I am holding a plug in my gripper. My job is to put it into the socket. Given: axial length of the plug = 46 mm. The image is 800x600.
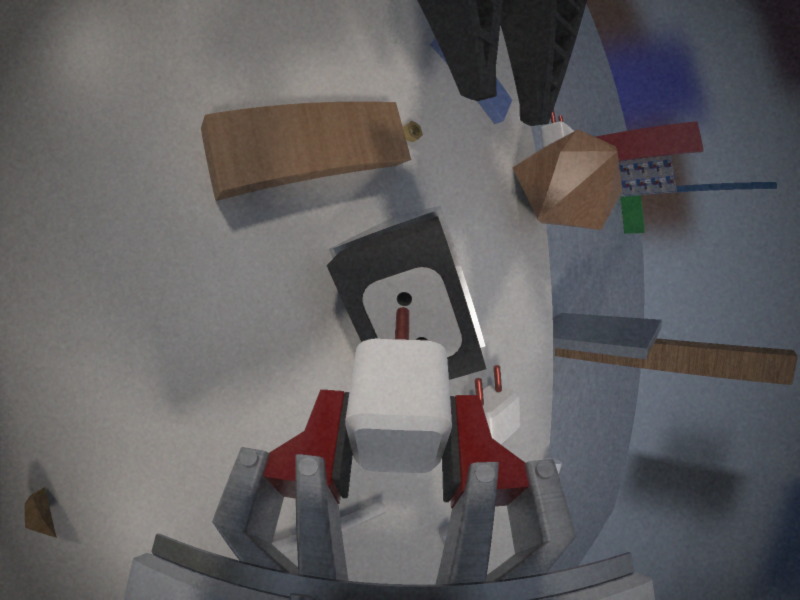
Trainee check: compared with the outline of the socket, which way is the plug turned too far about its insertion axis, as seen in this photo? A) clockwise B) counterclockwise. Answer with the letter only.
A

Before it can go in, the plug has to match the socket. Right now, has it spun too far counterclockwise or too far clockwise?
clockwise

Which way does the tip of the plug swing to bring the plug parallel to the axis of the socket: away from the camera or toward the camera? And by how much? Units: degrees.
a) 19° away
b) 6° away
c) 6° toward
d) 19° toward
a

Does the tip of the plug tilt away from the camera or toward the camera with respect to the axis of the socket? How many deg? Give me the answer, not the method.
toward, 19°

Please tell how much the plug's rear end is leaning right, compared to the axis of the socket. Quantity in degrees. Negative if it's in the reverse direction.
+3

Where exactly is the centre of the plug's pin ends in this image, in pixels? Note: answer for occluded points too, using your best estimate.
[402, 330]

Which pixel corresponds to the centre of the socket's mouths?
[413, 321]

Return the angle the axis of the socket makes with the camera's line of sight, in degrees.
26°

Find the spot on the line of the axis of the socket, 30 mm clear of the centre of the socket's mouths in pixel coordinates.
[409, 367]

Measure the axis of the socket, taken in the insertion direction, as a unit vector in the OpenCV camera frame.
[0.07, -0.38, 0.92]

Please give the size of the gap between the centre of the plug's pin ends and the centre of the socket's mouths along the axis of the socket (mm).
6.2 mm

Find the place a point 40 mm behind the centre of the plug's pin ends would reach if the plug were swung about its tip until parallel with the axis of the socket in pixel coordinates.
[392, 403]

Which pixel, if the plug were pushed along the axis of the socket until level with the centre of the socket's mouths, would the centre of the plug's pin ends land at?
[403, 323]
